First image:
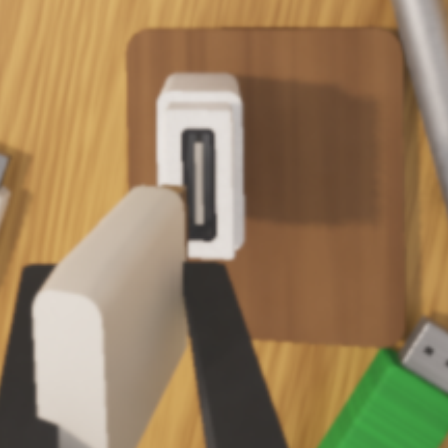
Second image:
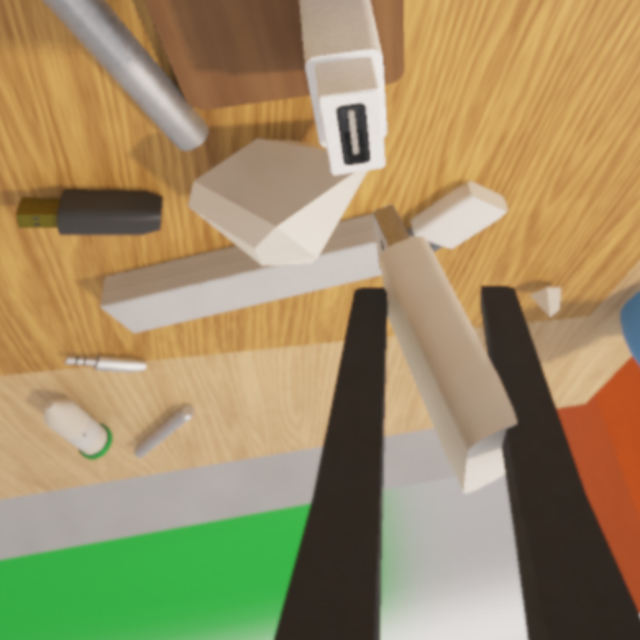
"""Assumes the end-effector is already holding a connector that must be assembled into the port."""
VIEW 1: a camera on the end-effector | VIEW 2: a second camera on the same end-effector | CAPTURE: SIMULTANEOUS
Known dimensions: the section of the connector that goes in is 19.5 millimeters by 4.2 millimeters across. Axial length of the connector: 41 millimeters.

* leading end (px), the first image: (175, 244)
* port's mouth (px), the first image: (199, 184)
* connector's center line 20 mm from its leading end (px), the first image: (134, 304)
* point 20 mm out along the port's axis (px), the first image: (196, 217)
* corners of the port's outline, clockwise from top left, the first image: (186, 133), (209, 133), (211, 236), (188, 235)
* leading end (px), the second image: (385, 236)
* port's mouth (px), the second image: (354, 135)
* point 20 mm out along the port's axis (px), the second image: (365, 212)
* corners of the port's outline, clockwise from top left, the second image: (340, 108), (360, 105), (366, 160), (348, 163)
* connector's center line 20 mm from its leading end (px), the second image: (429, 329)
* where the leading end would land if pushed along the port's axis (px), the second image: (366, 128)
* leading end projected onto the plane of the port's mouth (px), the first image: (183, 194)
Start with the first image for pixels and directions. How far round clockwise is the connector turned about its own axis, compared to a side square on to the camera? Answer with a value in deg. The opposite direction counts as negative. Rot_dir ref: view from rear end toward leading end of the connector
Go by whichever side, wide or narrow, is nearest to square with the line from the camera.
-33
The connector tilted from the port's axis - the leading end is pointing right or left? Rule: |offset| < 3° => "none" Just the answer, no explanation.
right
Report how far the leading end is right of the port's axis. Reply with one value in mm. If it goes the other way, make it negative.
-2.7
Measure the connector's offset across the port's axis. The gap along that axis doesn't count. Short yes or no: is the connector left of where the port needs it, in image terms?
Yes
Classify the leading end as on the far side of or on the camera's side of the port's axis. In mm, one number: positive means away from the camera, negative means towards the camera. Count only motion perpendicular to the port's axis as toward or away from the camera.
2.4
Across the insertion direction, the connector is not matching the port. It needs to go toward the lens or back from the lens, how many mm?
Toward the lens, 2.4 mm.
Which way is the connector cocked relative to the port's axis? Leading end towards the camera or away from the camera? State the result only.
towards
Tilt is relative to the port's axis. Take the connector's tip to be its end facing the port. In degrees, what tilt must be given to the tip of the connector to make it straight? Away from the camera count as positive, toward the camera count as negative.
+6°
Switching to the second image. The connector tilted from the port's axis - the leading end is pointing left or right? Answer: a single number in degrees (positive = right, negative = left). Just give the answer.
-13
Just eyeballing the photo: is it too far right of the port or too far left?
It's too far right.
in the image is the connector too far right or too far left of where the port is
too far right
